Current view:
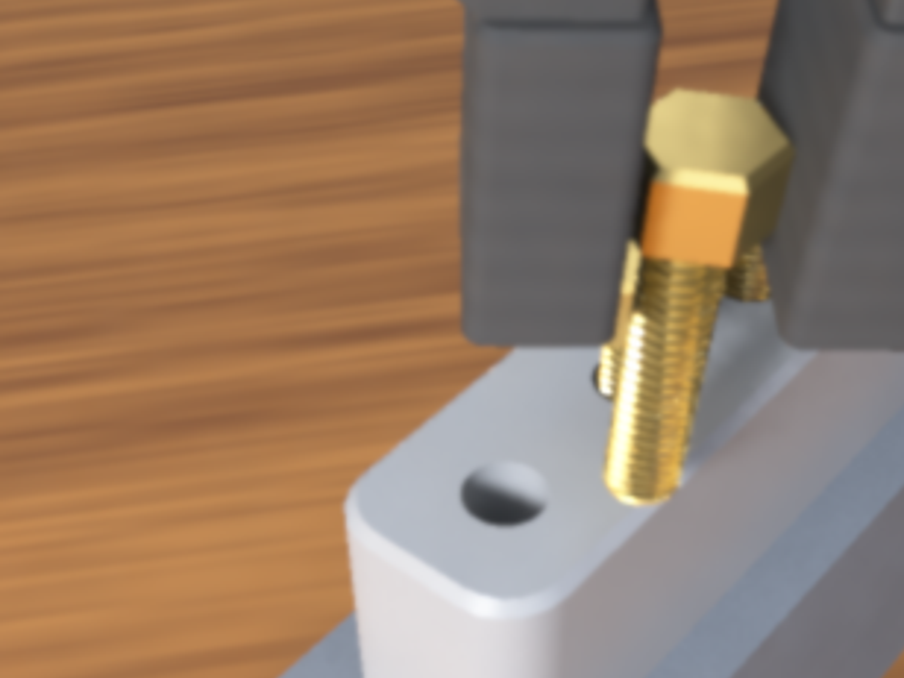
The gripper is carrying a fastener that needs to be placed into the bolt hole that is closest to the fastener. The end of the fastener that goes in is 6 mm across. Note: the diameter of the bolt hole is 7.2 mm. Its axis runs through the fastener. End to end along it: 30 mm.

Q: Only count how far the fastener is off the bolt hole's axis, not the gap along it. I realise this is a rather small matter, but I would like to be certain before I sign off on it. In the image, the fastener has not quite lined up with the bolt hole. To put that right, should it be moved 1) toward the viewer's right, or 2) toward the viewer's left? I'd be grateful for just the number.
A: 2
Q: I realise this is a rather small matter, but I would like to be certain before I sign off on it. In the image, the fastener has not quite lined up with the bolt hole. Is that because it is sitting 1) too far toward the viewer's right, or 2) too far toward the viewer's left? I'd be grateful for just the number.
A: 1
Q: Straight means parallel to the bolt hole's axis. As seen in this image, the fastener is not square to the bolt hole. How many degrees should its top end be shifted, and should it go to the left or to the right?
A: 3 degrees, to the left
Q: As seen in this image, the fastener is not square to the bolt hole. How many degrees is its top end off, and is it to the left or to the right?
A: 3 degrees, to the right
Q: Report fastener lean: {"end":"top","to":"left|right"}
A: {"end":"top","to":"right"}
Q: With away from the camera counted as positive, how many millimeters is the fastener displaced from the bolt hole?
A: -1 mm
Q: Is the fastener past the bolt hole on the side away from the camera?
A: No
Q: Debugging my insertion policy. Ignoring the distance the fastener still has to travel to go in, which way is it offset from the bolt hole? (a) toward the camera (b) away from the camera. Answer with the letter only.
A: a
